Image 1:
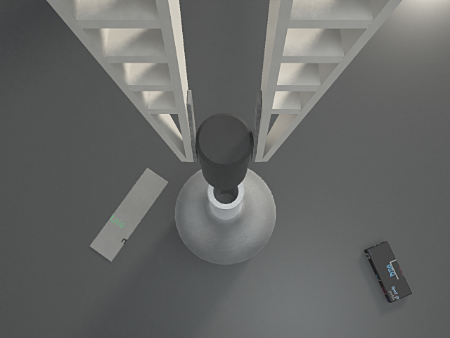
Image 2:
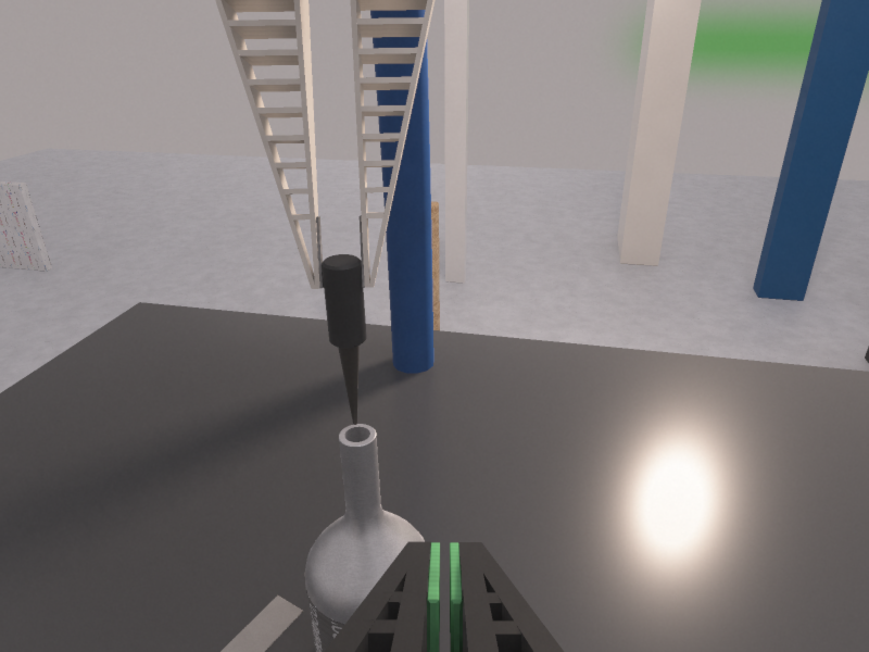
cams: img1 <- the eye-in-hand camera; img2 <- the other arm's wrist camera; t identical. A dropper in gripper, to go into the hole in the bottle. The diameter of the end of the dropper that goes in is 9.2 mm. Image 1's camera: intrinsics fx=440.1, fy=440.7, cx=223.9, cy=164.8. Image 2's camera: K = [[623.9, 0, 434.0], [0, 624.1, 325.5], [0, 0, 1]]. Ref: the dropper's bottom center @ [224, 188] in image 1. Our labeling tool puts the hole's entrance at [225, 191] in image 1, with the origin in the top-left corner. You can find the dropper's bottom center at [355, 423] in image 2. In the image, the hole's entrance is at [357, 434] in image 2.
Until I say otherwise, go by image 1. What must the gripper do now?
It's lined up and straight, so guide it straight in.
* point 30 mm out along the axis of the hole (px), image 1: [226, 178]
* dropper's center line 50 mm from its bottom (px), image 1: [224, 162]
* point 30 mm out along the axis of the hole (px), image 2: [352, 376]
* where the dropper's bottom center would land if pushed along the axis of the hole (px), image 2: [356, 434]
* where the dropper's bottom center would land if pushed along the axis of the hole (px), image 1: [224, 190]
